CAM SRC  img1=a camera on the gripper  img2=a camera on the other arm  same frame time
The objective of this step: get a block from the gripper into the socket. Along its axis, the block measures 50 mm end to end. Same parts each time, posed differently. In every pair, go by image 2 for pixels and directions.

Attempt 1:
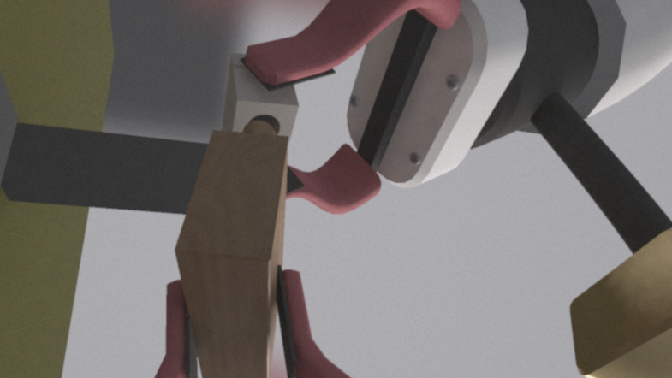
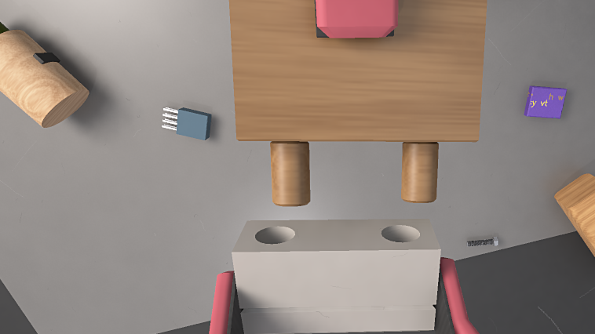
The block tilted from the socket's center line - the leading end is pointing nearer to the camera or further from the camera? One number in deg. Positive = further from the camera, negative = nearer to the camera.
-13
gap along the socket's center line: 8.1 mm

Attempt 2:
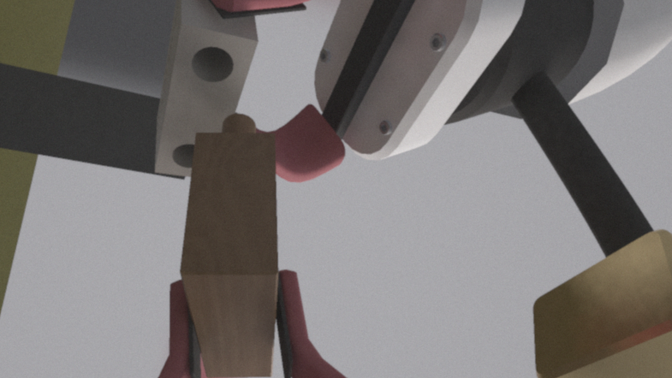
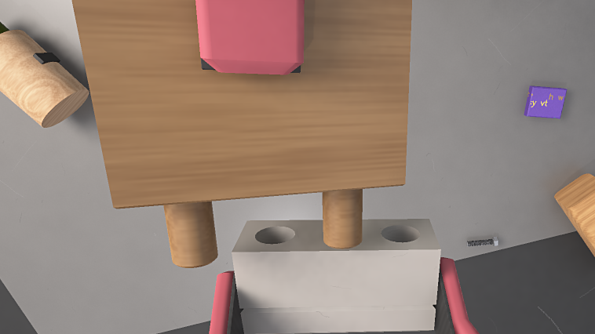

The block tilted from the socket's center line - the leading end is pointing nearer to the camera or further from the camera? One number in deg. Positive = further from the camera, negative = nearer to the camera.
-5
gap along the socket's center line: 3.2 mm
